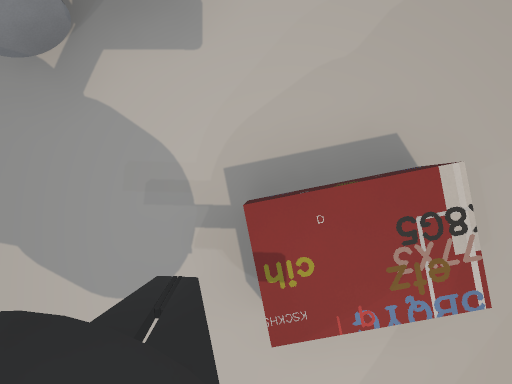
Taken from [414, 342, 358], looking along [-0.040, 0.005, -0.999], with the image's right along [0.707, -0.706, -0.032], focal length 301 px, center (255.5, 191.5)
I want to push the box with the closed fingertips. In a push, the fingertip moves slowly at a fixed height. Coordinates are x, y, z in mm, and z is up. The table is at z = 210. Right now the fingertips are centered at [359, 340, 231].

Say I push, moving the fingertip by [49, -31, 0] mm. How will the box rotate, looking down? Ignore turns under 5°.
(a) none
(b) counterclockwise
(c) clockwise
a
